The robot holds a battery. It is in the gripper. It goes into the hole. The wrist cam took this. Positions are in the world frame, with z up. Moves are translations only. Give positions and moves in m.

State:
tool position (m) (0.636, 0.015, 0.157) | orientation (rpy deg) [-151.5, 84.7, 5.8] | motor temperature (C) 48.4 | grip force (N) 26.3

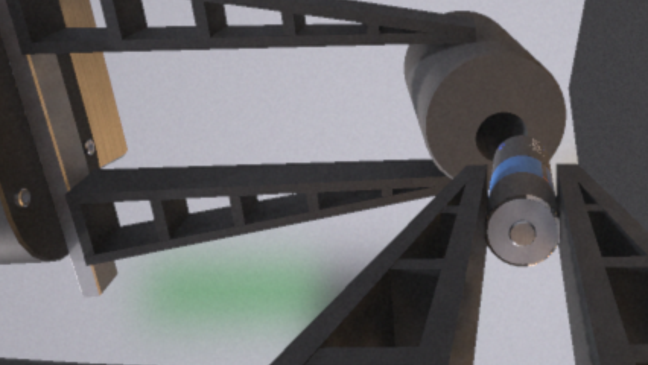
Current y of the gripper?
0.015
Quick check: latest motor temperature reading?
48.4 C
